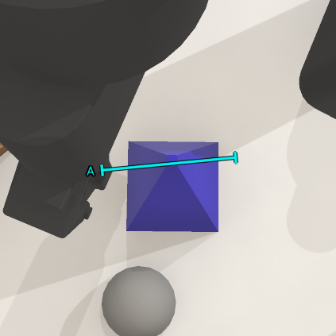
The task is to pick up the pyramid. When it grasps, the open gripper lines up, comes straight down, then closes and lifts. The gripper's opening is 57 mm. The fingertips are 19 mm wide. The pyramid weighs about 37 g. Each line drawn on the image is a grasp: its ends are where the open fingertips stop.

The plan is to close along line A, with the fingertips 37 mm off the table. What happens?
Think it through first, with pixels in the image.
Open fingertips: [102, 170] and [235, 157]
Way in: clear.
The fingers overlap it by 22 mm from their tips.
Width at the pads: 19 mm
Once gripped, the pads press on it about 20° from head-on.
Weight: about 37 g
Center of mass: [172, 179], 2 mm horizontally from the middle of where it's gripped
The pads can hold that.
Answer: It's held firmly, and lifts cleanly.
